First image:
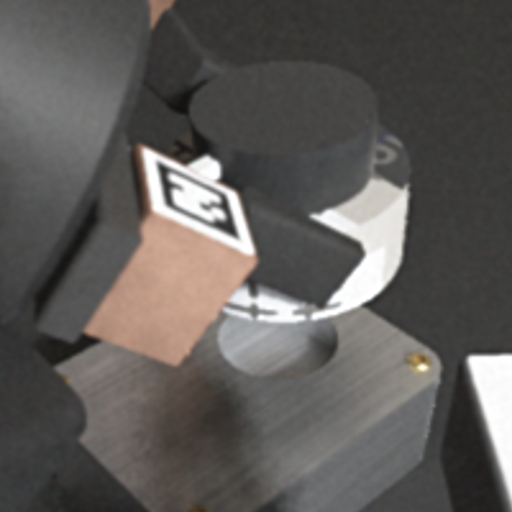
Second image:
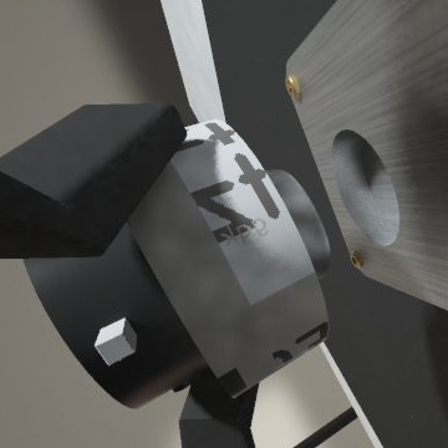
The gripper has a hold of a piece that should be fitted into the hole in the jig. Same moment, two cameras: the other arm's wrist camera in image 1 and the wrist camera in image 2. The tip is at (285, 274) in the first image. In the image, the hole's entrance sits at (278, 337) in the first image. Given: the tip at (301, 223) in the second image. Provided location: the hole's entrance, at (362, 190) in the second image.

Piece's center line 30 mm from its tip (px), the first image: (283, 152)
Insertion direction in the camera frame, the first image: [0.01, 0.73, 0.68]
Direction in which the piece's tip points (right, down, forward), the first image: [0.06, 0.71, 0.70]
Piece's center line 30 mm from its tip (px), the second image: (154, 289)
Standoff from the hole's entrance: 14.9 mm
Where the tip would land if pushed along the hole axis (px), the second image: (358, 198)
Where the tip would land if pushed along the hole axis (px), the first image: (283, 327)
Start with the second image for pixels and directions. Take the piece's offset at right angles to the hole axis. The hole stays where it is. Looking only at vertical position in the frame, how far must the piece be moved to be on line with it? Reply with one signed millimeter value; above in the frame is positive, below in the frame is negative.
+1.2 mm
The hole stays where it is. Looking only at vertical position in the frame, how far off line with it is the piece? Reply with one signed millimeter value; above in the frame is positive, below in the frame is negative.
-1.2 mm
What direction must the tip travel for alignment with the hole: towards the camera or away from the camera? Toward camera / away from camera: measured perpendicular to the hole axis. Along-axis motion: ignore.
Towards
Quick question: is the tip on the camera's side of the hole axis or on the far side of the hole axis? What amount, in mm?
Far side, 3.5 mm
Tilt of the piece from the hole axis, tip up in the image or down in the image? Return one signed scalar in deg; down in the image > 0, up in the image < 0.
-1
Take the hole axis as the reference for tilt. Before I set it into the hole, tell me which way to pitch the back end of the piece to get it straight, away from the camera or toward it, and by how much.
Away from the camera by 3°
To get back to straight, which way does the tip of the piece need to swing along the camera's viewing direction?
Toward the camera
